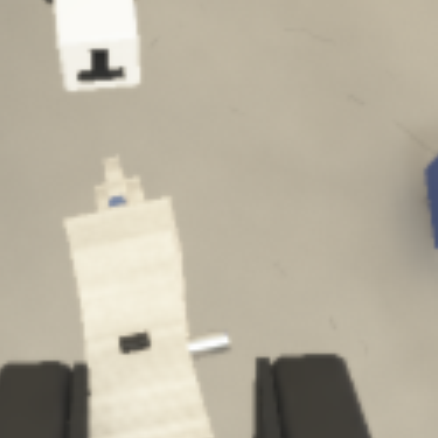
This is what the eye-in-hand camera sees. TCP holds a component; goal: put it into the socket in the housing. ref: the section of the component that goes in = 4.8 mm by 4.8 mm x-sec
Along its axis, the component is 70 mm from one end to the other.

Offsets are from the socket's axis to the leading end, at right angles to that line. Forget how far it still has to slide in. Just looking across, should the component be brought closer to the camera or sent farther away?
closer
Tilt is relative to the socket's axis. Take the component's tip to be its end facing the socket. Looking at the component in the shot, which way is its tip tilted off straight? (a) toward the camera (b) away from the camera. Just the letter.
b
